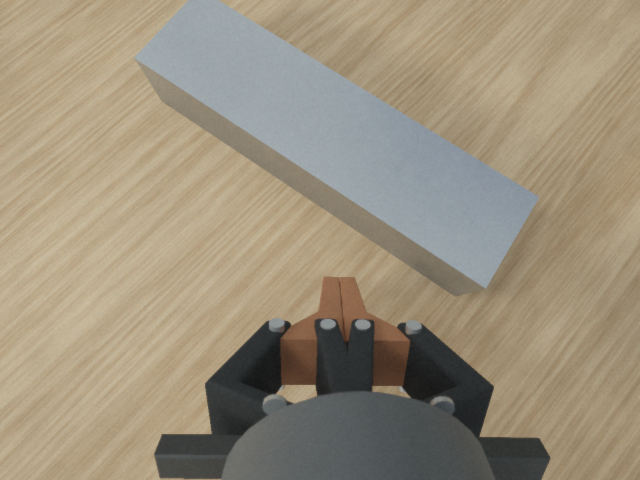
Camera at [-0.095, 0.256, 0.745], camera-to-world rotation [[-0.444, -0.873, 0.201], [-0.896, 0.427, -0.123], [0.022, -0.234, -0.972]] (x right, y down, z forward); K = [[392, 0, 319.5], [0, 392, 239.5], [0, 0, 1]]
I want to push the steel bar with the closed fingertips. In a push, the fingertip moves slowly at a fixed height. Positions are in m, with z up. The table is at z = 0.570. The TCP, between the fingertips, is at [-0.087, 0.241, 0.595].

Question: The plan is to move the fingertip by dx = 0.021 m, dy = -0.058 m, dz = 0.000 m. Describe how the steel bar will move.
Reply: It slides, and turns counterclockwise by about 20° (seen from above).

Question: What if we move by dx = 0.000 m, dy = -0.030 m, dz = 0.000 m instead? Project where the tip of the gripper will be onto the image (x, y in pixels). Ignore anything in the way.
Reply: [406, 262]
